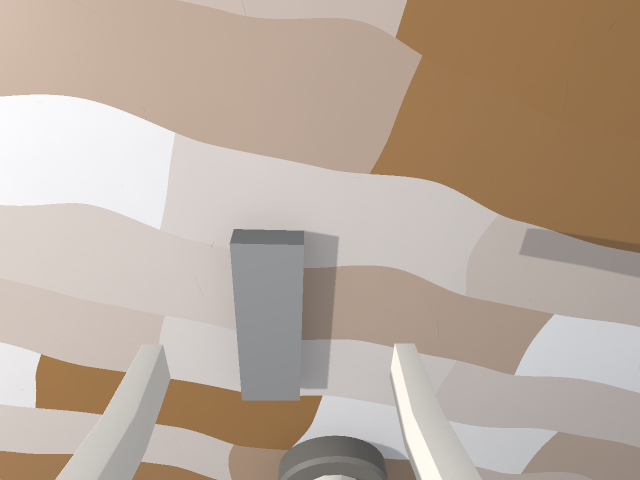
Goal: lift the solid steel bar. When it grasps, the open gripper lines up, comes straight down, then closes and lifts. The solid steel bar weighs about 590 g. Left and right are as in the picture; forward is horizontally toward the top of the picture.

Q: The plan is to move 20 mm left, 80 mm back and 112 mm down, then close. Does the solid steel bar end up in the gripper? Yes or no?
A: Yes

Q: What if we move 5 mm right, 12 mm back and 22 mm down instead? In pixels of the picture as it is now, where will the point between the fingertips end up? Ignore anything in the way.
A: [298, 337]

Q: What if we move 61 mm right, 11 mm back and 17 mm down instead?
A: [460, 342]

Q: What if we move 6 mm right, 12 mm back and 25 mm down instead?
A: [301, 331]

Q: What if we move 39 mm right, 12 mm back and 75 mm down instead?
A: [372, 254]

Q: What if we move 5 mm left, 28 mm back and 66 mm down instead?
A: [280, 294]

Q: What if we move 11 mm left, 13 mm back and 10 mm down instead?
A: [251, 366]
